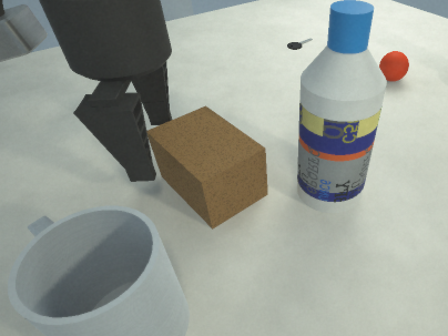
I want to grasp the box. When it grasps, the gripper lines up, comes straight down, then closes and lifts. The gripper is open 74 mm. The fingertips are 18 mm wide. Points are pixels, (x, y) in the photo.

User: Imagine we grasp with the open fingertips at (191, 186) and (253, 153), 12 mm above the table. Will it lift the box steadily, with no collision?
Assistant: No.
